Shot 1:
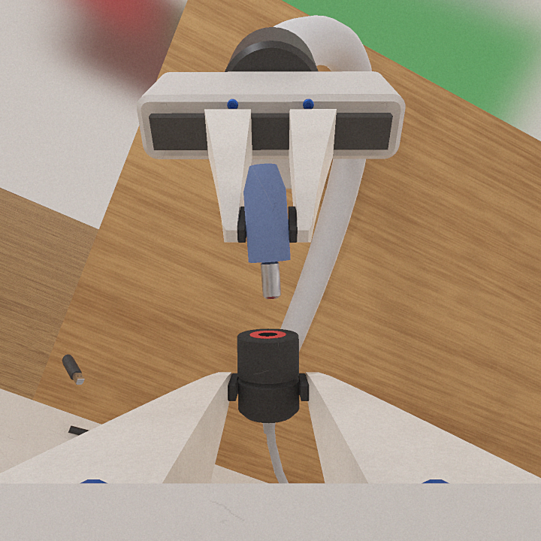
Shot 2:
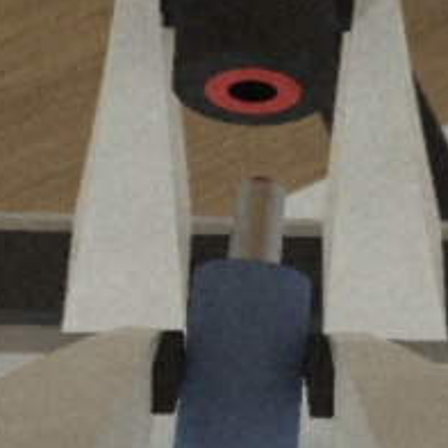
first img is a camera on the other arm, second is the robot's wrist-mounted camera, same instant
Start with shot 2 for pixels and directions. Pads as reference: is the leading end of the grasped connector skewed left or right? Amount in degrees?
4° right
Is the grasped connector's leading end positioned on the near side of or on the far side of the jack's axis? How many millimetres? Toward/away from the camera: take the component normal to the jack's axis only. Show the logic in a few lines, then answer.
Shot 2: leading end at [261, 183], jack at [252, 91]
Shot 1: leading end at [272, 298], jack at [267, 334]
Let g be the gap along the axis, d the offset away from shot 2's camera, and s the offset to the right in shot 2
s ≈ 1.4 mm
In shot 2 it looks 10.0 mm out along the axis: 0.89 g + 0.46 d = 10.0
In shot 1 it looks 10.6 mm out along the axis: 0.98 g - 0.21 d - 0.01 s = 10.6
Solving: g = 10.9 mm, d = 0.6 mm
Answer: 0.6 mm to the far side
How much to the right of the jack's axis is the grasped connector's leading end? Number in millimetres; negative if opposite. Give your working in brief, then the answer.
Leading end at [261, 183], jack at [252, 91]
Gap along the axis ≈ 11.0 mm
Pushed straight in, it lands at [264, 94]
Its miss has a component of 12.6 px right
Scale that way ≈ 8.85 px/mm
Offset = 12.6 / 8.85 = 1.4 mm
Answer: 1.4
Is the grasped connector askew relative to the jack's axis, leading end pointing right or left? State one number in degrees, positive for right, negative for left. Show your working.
Leading end at [261, 183]
20 mm back along its center line: [243, 364]
If it were straight, that would be at [254, 364]
The difference has a component of 11.2 px left
At about 9.82 px/mm, that's 11.2 / 9.82 = 1.1 mm
Its rear end leans asin(1.1 / 20) = 3° that way, so its leading end points right
Answer: 3
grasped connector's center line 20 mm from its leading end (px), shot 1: [267, 230]
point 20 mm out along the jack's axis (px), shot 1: [267, 267]
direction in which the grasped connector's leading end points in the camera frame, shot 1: [0.07, 0.99, 0.07]
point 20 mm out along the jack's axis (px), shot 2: [245, 259]
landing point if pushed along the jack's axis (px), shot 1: [272, 334]
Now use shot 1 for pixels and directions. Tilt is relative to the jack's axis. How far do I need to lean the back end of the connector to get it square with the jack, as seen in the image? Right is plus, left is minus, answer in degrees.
3°
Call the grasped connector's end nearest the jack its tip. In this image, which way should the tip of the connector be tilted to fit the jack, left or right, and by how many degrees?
Left, 3 degrees
